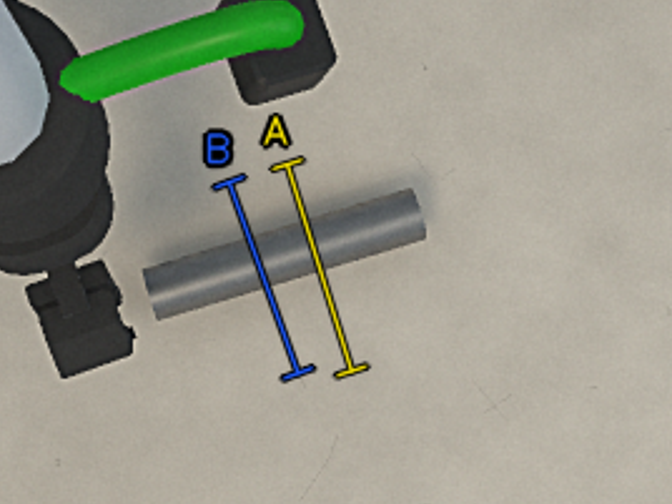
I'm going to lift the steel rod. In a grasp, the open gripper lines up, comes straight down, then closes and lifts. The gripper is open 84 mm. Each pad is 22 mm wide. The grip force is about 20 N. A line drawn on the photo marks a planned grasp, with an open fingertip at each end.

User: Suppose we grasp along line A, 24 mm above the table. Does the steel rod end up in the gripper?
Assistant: No
